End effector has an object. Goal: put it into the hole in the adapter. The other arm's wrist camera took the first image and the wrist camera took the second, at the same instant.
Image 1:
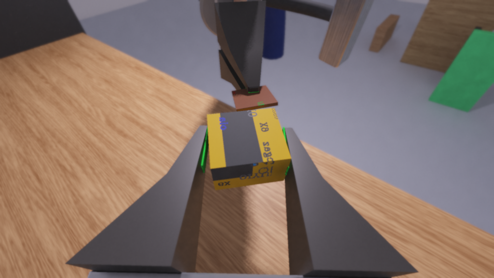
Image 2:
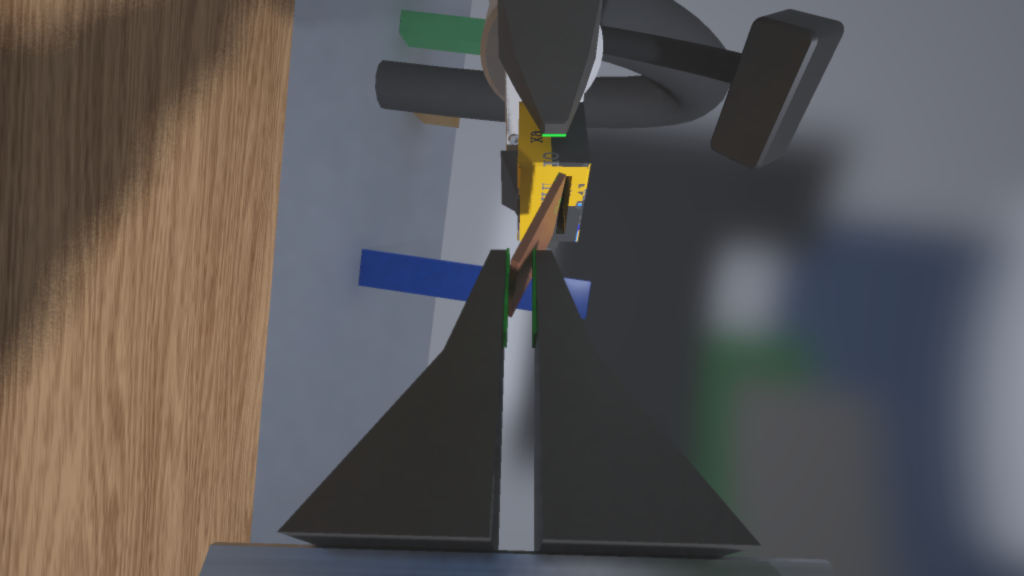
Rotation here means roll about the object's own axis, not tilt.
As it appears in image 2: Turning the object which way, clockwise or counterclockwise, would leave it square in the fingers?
counterclockwise
